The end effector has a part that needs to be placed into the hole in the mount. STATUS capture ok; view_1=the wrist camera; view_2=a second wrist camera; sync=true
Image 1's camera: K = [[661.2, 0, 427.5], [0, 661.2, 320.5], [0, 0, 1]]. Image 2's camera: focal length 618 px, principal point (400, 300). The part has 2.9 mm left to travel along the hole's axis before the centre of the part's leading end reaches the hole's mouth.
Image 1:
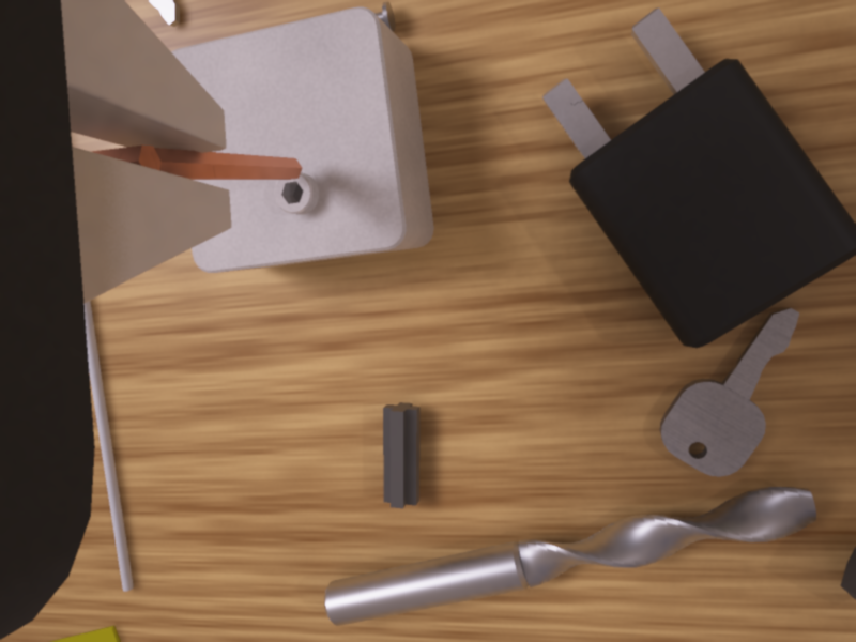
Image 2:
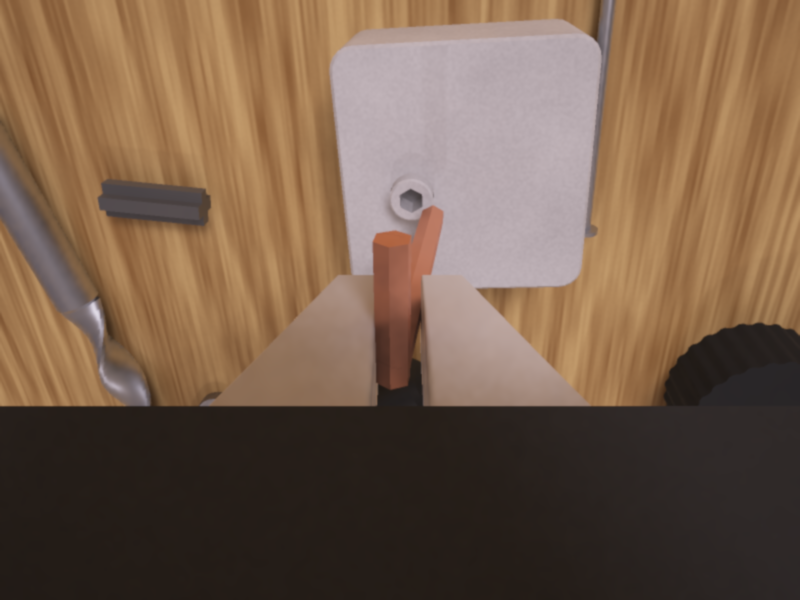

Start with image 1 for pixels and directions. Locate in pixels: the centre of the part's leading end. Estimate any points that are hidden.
(292, 169)

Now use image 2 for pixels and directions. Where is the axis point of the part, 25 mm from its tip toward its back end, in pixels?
(417, 274)

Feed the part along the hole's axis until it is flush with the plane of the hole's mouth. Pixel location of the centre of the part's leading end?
(433, 210)

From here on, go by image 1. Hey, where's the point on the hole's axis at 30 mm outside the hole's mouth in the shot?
(213, 181)

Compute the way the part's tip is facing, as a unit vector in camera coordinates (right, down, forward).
[0.23, -0.20, 0.95]

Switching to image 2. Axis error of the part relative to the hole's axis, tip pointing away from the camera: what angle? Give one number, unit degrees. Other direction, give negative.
-1

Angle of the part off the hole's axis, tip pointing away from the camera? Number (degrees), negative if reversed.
-1

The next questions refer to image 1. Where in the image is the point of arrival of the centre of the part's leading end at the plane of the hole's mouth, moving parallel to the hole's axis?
(298, 170)

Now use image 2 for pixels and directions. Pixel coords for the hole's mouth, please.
(411, 200)

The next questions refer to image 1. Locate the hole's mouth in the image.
(292, 192)

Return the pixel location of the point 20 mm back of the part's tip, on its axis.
(244, 167)

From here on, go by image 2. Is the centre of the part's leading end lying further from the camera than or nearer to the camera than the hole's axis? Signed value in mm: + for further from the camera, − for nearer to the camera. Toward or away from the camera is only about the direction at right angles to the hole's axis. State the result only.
+1

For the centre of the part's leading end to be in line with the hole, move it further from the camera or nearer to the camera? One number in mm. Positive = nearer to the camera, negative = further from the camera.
+1

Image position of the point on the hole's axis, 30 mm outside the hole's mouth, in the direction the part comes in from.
(400, 269)

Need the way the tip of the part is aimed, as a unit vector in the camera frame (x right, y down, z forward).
[0.15, -0.50, 0.86]

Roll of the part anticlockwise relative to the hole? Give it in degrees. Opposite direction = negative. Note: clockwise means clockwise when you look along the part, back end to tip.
-3

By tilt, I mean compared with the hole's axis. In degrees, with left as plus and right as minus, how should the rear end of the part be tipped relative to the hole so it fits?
-5°

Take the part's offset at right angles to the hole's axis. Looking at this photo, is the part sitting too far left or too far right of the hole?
It's sitting too far right.

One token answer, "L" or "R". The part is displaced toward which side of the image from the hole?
R

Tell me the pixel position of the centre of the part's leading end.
(433, 215)
